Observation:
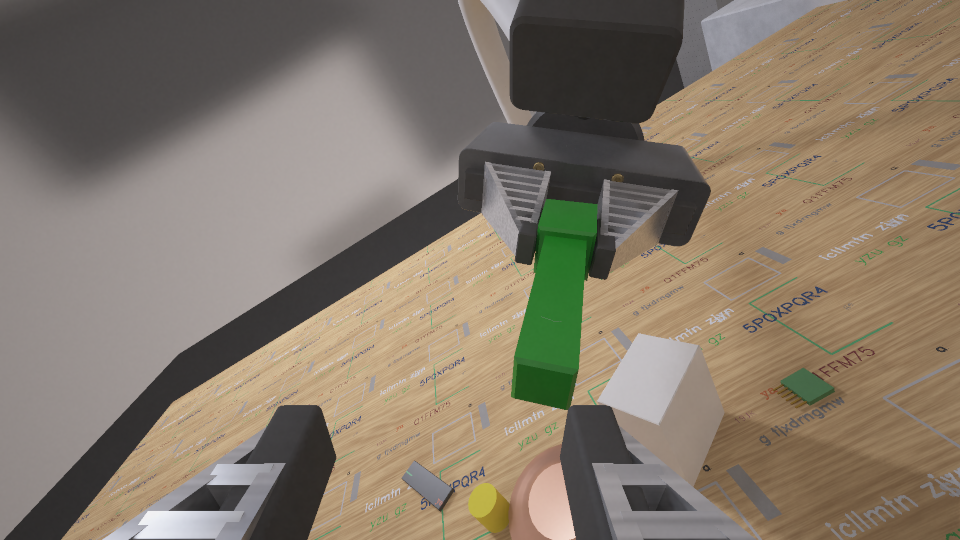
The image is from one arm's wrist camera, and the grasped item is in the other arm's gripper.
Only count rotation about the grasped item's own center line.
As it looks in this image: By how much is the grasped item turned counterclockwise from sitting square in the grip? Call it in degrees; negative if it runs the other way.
3

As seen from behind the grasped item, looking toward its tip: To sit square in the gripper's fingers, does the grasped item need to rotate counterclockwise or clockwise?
counterclockwise
